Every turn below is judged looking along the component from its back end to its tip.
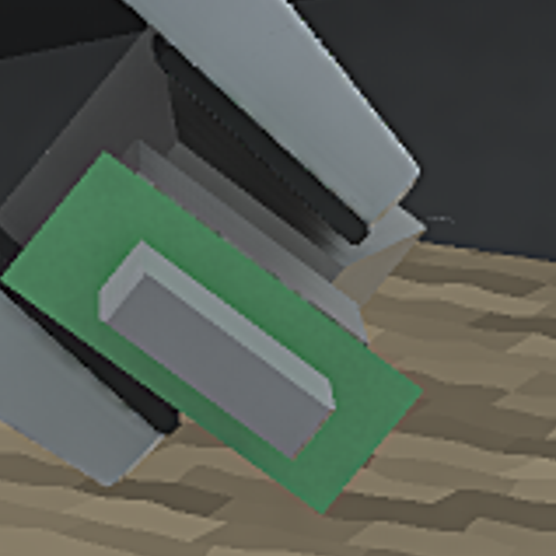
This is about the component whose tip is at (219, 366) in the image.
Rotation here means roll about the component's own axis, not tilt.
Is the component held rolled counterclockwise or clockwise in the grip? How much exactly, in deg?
clockwise, 6 degrees

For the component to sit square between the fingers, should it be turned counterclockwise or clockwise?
counterclockwise
